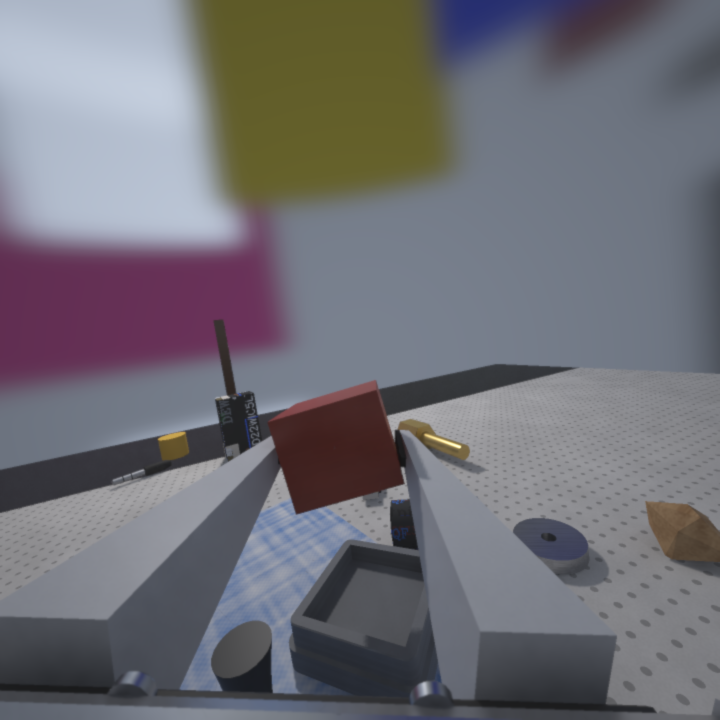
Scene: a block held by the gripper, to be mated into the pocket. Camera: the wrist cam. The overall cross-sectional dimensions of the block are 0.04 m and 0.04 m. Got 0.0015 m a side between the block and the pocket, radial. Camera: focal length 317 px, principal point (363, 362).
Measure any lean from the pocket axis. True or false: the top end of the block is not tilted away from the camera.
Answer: False

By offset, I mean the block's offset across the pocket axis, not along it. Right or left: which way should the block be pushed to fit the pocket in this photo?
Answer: It should be pushed to the right.

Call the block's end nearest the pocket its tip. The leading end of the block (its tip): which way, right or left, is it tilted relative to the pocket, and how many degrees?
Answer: Right, 9°

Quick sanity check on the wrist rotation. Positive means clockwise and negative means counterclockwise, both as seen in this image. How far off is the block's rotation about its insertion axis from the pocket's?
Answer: -23°

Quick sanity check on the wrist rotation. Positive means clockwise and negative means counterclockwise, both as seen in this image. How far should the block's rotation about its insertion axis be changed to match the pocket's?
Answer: 23°
